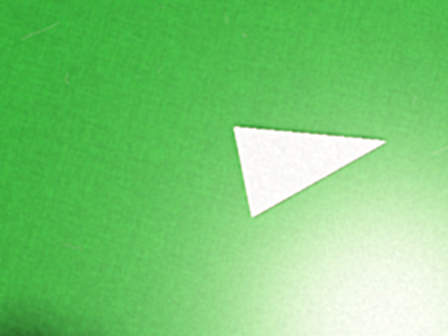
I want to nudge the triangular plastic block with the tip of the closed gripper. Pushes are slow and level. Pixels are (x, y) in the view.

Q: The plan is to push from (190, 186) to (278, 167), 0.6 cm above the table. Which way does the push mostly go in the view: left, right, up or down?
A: right

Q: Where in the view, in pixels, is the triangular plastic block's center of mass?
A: (291, 163)

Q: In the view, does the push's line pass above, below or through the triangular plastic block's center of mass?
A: Through it

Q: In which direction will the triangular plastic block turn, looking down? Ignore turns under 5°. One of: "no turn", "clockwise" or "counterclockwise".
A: no turn
